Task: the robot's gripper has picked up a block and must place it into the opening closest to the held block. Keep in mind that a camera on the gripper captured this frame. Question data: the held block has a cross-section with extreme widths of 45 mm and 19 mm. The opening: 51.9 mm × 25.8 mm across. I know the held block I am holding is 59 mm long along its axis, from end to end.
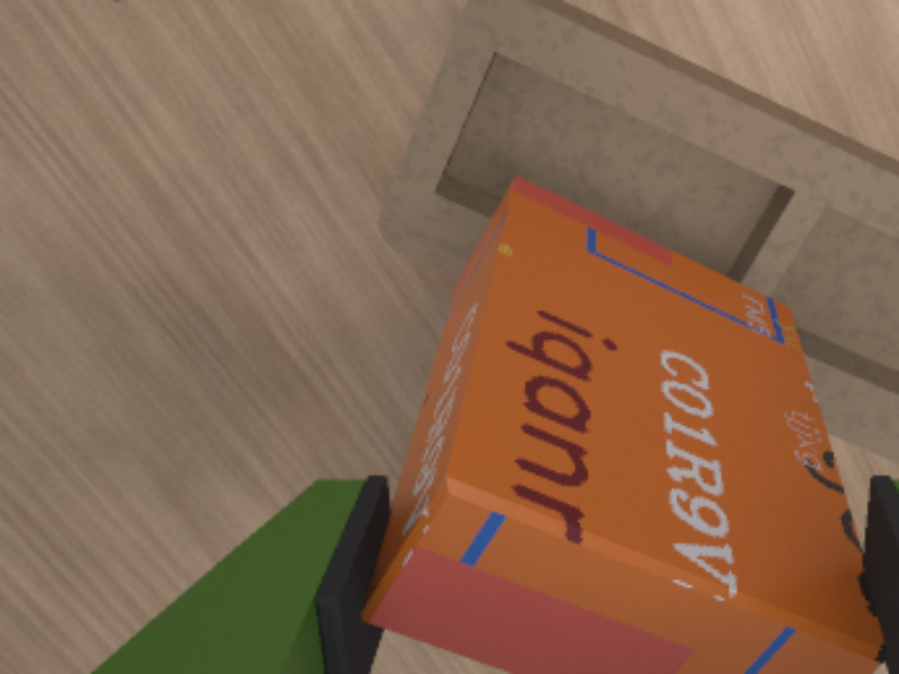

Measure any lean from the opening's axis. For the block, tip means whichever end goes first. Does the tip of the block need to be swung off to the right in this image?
Yes.

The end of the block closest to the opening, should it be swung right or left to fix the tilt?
It should be swung right.

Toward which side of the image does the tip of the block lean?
Left

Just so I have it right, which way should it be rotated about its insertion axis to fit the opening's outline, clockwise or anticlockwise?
Anticlockwise

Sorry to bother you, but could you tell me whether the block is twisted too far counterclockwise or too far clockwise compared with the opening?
Clockwise

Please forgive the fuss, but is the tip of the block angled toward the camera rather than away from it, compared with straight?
Yes

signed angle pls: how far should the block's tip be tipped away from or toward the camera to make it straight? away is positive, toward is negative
+3°

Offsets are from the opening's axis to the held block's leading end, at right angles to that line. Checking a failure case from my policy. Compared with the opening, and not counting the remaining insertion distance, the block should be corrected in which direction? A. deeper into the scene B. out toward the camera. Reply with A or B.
B

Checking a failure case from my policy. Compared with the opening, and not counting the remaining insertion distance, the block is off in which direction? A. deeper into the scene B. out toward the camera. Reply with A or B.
A

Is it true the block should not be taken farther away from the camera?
Yes

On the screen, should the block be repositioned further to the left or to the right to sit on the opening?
It should be repositioned further to the left.

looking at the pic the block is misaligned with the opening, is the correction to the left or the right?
to the left

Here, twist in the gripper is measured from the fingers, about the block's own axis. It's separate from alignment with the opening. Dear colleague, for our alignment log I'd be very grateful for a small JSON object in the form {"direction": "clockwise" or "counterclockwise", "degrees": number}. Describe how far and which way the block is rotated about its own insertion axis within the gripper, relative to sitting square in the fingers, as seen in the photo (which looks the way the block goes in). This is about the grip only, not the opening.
{"direction": "clockwise", "degrees": 29}
